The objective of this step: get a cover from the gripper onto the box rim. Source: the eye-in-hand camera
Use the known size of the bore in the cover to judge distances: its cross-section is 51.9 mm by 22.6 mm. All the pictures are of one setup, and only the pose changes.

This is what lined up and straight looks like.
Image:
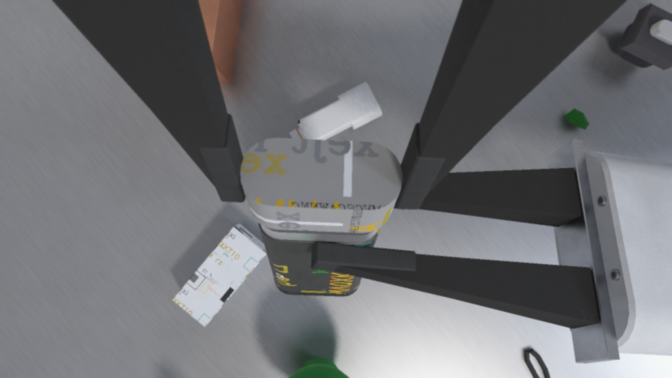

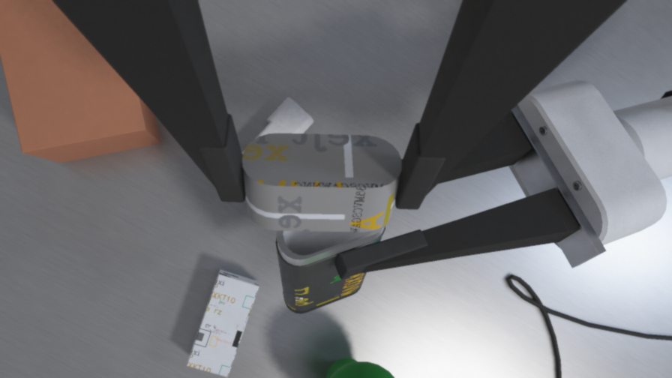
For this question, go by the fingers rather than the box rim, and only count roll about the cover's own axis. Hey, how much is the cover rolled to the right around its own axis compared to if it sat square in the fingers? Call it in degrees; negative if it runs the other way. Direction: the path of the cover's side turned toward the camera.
2
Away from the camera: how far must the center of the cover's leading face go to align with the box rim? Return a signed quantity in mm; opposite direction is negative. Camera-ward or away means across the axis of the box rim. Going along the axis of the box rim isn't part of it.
3.8
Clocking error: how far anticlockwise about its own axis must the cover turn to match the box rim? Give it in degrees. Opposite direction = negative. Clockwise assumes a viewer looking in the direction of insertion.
21

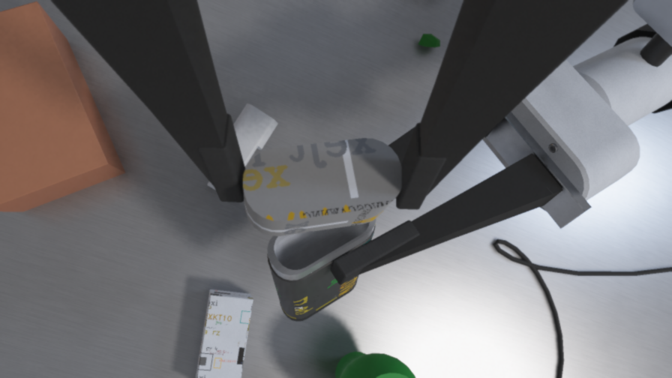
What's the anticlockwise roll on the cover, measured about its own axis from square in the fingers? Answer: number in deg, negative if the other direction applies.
12
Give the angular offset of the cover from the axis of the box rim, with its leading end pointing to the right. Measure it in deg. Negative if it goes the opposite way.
-6
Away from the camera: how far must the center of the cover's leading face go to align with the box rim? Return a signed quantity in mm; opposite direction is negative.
-5.2
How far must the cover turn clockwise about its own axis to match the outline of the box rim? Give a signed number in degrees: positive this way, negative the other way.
-21

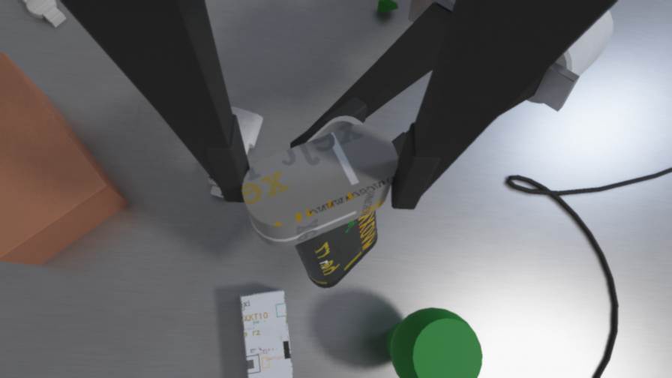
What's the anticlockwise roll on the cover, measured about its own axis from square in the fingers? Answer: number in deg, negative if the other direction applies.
26
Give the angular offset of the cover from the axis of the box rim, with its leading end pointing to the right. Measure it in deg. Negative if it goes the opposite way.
-7
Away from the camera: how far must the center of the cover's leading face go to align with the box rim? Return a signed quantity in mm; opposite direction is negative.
24.4
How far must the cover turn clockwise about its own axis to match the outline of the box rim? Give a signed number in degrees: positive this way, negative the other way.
-21

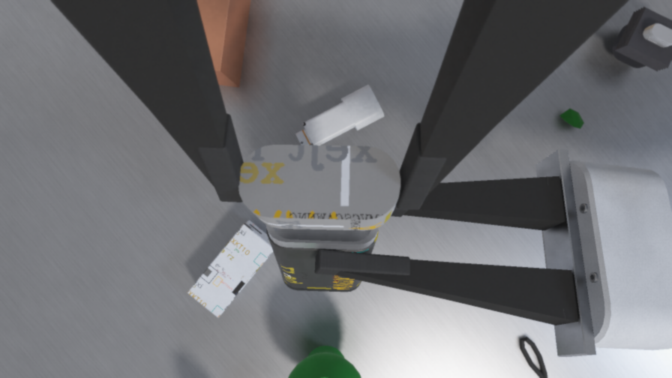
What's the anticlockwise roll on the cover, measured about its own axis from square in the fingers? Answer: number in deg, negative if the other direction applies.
0
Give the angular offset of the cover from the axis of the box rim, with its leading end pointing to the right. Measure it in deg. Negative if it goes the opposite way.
4
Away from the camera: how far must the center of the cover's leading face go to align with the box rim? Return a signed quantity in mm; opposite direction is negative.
0.4
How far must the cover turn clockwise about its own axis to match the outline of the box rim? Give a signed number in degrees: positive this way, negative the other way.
0

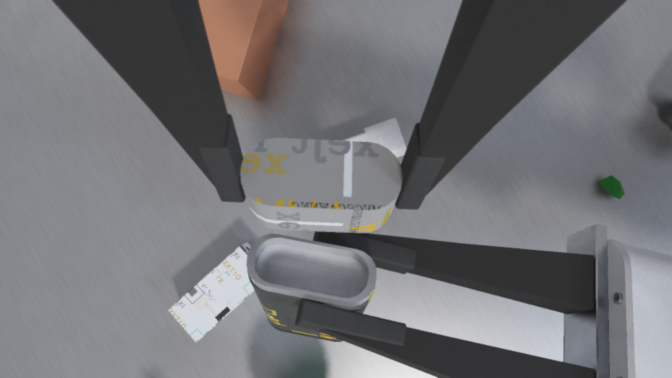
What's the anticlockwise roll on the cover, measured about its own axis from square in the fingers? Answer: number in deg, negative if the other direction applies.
0
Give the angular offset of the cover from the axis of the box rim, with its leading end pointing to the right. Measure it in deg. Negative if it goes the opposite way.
0
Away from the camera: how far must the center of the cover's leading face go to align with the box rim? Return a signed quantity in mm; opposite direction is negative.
-24.0
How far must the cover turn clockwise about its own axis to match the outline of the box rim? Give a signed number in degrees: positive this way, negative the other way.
9

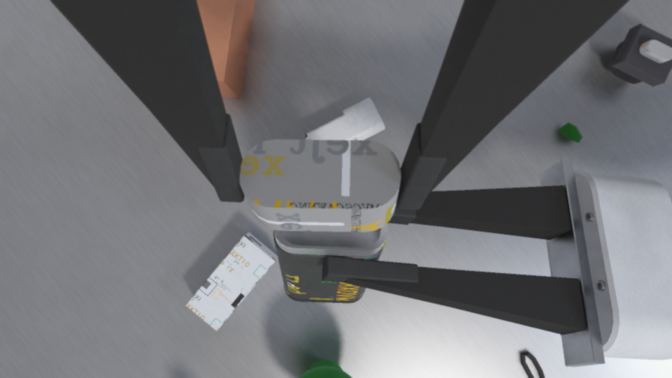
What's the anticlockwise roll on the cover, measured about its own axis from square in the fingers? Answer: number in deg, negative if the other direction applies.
0
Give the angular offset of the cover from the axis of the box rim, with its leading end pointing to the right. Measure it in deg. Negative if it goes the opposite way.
4
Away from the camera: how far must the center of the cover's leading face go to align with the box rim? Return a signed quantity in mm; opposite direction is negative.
0.3
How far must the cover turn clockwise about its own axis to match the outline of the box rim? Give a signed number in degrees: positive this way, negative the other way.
0

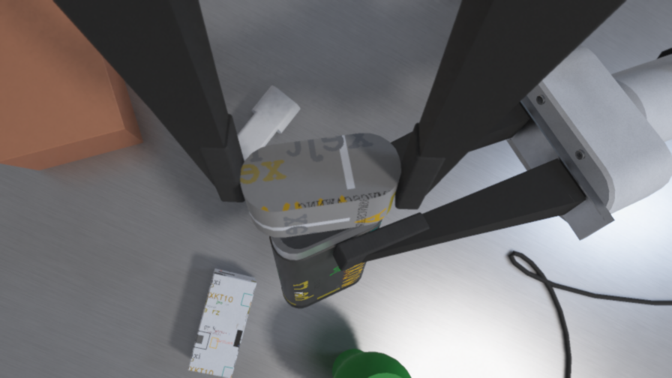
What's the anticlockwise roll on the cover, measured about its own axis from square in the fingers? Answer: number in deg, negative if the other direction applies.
11
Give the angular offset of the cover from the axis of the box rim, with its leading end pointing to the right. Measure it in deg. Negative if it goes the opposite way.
1
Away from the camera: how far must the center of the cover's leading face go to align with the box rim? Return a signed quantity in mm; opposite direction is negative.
0.6
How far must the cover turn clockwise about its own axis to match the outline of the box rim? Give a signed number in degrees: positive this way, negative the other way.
-16
